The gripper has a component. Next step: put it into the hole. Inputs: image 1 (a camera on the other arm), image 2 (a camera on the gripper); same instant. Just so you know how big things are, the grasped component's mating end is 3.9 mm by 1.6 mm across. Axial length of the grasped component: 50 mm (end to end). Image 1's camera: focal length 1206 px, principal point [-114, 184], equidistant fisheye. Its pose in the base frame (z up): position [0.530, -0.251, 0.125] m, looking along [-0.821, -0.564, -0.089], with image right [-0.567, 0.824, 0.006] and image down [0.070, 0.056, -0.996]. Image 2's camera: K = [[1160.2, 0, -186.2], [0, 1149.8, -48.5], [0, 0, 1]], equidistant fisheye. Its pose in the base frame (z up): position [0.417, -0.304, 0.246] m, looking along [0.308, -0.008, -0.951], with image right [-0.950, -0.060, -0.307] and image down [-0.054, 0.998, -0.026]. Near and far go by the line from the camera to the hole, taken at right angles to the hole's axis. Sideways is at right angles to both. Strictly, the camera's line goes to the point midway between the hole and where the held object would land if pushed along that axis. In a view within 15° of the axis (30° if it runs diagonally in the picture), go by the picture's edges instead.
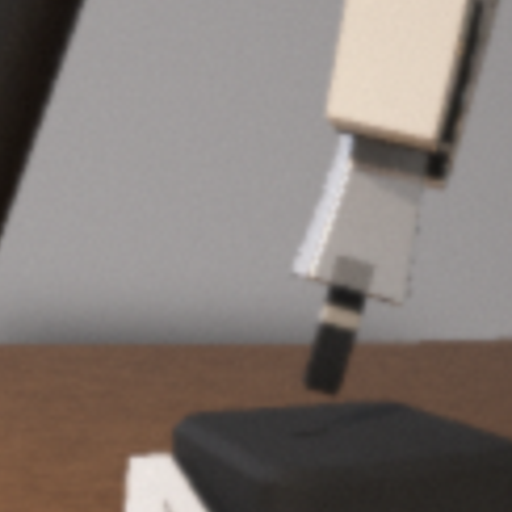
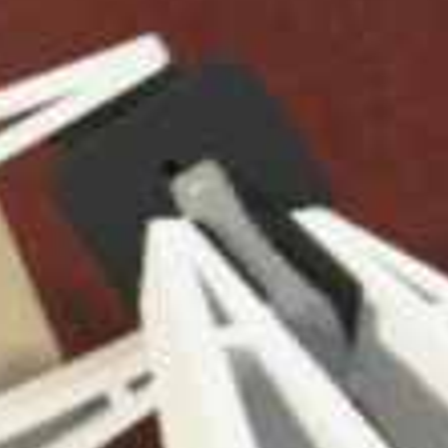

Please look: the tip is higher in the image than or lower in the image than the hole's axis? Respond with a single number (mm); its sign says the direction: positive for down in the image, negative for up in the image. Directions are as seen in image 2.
0.2

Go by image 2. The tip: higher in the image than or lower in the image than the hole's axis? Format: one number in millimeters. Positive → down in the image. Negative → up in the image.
0.2

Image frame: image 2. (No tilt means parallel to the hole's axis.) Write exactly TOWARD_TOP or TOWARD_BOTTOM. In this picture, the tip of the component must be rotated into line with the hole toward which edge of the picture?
TOWARD_BOTTOM

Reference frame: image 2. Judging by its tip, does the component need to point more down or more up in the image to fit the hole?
down

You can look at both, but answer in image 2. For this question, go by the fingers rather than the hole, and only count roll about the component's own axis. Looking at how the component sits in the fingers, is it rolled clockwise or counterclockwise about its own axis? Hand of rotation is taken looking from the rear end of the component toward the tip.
Counterclockwise

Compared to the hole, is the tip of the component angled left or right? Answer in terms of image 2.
Left.

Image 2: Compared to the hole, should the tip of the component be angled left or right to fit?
Right.

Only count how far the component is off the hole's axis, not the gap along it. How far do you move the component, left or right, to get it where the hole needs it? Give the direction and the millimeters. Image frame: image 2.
1.4 mm left

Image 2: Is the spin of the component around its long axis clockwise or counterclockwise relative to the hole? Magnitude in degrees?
Unclear from this view: probably between 22 deg clockwise and 11 deg counterclockwise. A closer look or another angle would help.

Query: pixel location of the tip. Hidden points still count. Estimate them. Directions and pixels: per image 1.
[319, 392]

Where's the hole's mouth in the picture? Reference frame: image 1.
[313, 433]

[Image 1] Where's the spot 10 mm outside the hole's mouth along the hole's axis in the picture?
[315, 333]

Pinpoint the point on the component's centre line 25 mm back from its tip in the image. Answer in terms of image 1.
[384, 152]

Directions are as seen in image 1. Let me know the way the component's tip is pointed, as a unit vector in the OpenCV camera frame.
[-0.28, 0.96, -0.03]

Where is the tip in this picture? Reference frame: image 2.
[188, 178]

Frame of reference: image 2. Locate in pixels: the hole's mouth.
[175, 174]

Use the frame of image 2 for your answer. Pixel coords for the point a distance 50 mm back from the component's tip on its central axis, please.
[316, 358]

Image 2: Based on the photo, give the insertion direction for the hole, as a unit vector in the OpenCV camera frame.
[0.23, 0.10, 0.97]

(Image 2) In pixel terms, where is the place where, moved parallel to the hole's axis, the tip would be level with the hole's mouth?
[185, 176]

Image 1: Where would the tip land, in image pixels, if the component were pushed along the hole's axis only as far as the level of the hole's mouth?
[317, 430]

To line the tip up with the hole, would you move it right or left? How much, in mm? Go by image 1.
Left, 0.4 mm

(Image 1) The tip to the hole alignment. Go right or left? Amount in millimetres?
Left, 0.4 mm
